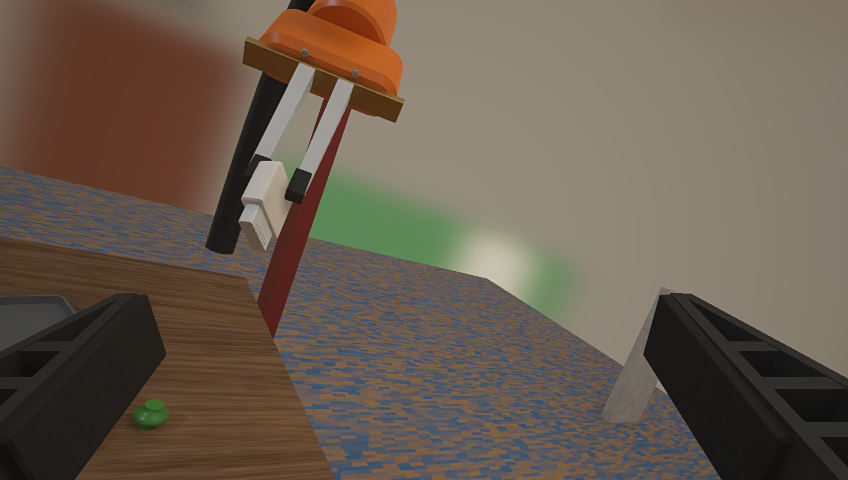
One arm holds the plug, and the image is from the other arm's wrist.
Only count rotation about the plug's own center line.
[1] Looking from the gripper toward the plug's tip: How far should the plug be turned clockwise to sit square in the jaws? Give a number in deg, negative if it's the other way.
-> -21
